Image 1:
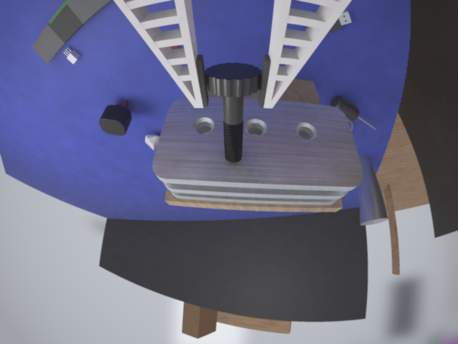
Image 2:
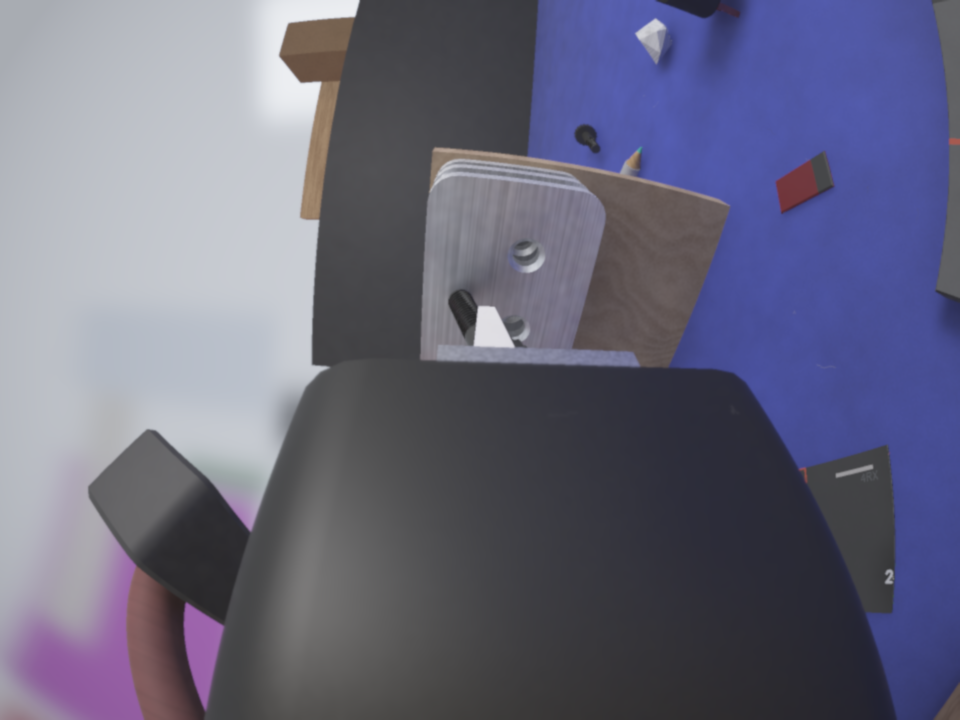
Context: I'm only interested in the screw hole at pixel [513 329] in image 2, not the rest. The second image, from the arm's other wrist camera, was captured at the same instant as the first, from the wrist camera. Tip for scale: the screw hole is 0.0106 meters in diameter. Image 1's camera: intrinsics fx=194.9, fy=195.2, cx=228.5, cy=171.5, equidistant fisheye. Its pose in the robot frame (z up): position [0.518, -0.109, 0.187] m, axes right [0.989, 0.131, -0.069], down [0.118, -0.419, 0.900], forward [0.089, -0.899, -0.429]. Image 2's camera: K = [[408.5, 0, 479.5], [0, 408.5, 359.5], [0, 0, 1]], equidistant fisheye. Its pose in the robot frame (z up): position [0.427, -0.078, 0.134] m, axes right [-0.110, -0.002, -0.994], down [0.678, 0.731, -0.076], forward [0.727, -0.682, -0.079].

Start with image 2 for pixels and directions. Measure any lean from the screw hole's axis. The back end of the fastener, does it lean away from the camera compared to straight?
Yes
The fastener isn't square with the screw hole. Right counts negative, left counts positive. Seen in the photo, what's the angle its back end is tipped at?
-16°
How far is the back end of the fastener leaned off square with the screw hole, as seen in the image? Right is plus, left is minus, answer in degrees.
16°
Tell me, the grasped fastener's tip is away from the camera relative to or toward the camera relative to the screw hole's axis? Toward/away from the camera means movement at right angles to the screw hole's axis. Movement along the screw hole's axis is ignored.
toward
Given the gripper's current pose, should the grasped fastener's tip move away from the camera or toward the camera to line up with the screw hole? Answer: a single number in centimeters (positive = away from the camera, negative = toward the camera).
1.7
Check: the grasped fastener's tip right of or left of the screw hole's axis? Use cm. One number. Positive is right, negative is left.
-2.1
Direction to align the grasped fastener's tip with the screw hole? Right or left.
right
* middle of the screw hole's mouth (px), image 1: (255, 127)
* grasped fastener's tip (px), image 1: (233, 157)
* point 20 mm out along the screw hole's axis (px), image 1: (258, 105)
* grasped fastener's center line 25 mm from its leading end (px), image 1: (233, 120)
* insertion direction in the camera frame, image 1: [0.04, 0.43, 0.90]
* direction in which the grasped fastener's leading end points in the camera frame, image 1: [0.02, 0.67, 0.75]
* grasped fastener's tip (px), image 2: (459, 299)
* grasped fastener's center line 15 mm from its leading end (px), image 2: (469, 319)
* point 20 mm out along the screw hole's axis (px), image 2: (517, 358)
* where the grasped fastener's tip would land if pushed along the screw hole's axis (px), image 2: (459, 297)
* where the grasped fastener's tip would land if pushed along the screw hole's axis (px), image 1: (233, 158)
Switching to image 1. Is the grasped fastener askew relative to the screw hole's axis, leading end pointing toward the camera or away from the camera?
toward
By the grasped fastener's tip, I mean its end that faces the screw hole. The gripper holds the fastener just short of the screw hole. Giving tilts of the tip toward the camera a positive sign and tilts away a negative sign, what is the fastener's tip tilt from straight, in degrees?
+16°
